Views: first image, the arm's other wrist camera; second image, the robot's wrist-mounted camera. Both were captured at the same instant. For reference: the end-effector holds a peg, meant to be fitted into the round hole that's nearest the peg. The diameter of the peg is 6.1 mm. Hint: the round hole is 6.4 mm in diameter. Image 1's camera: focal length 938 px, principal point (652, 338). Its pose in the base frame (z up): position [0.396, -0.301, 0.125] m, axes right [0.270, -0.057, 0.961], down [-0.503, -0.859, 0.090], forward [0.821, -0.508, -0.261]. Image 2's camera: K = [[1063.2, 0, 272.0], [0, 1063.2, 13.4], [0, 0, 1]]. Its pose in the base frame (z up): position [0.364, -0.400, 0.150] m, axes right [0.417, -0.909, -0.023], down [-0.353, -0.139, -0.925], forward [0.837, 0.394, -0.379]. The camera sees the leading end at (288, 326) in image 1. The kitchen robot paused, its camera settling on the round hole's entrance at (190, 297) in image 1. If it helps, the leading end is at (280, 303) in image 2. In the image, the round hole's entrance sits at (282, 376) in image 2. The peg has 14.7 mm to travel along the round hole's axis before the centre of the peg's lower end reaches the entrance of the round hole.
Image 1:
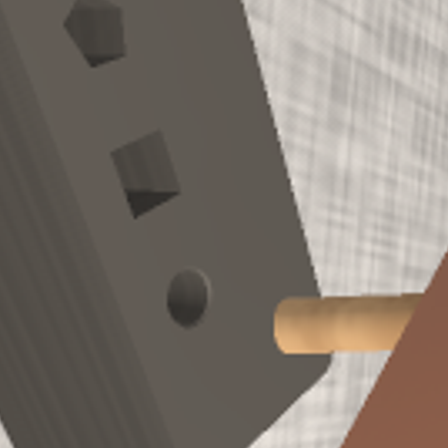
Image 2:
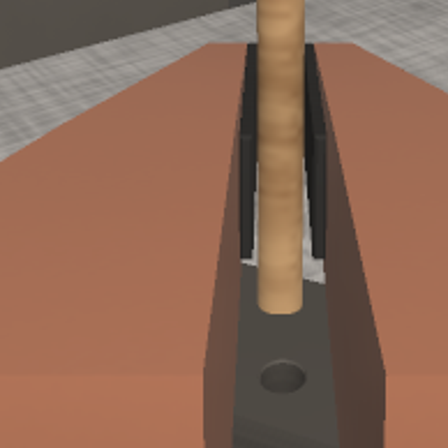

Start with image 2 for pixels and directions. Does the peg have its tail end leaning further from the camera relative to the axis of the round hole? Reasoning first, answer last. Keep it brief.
If it were straight, the peg would be seen about 53° from end-on
It's seen about 62° from end-on
Its tail end leans 62 - 53 = 9° further from the camera, so its leading end points nearer to the camera
Answer: Yes
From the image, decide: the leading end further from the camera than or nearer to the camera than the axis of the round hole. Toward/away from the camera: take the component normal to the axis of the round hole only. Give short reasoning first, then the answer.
Image 2: leading end at (280, 303), round hole at (282, 376)
Image 1: leading end at (288, 326), round hole at (190, 297)
Let g be the gap along the axis, d the offset away from image 2's camera, and s the offset to the right in image 2
s ≈ -0.1 mm
In image 2 it looks 9.3 mm out along the axis: 0.75 g + 0.66 d = 9.3
In image 1 it looks 2.1 mm across the axis (down is positive): -0.84 d + 0.54 s = 2.1
Solving: g = 14.7 mm, d = -2.6 mm
Answer: Nearer
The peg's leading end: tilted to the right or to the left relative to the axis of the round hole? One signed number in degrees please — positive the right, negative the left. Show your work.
Leading end at (280, 303)
30 mm back along its center line: (280, 91)
If it were straight, that would be at (275, 106)
The difference has a component of 5.6 px to the right
At about 7.86 px/mm, that's 5.6 / 7.86 = 0.7 mm
Its tail end leans asin(0.7 / 30) = 1° that way, so its leading end points to the left
Answer: -1
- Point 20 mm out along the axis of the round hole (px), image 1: (340, 312)
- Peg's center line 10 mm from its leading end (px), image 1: (373, 323)
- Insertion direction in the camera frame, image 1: [-0.96, -0.09, 0.26]
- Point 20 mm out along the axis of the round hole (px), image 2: (279, 259)
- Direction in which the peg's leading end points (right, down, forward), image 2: [0.00, 0.98, 0.22]
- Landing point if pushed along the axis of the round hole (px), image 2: (282, 389)
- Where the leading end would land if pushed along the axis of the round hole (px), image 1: (179, 315)
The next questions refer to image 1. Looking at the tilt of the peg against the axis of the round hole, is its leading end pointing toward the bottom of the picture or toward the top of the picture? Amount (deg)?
Down, 7°
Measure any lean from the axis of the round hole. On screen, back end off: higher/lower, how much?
Higher, 7°
